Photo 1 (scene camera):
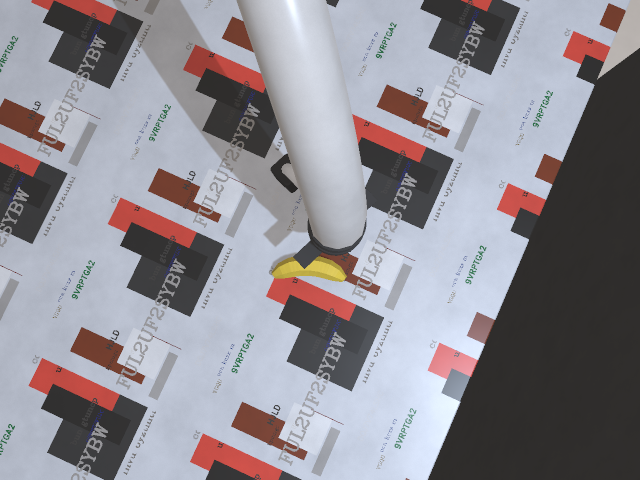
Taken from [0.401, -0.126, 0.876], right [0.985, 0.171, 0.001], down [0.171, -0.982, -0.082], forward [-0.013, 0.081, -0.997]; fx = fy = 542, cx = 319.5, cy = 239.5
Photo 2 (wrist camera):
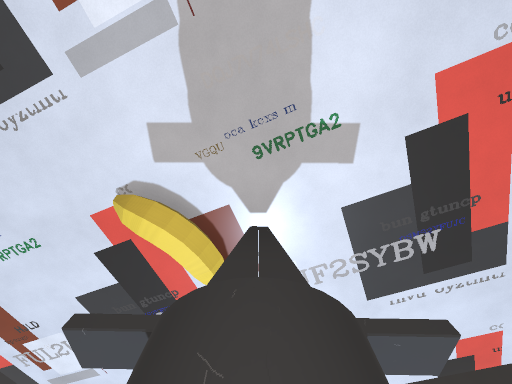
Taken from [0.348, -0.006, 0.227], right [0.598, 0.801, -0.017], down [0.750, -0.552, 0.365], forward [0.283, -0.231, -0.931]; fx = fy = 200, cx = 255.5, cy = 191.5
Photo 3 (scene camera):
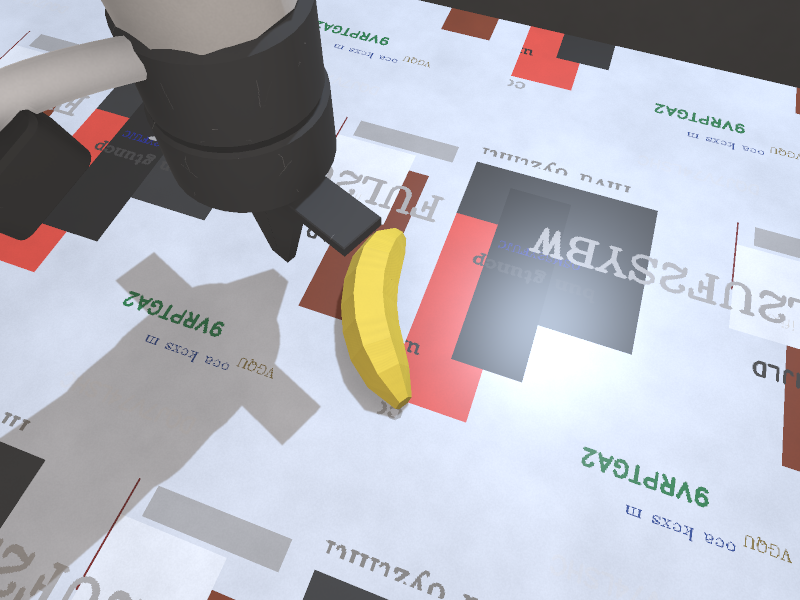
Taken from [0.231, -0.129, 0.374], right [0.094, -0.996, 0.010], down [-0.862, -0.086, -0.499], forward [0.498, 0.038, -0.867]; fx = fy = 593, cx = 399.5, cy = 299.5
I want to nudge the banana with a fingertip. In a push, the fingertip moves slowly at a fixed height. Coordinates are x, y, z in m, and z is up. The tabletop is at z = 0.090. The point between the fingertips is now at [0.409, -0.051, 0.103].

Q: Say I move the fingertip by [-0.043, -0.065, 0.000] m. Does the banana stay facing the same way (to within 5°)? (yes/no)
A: no

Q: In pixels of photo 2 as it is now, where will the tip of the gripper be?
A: [152, 234]
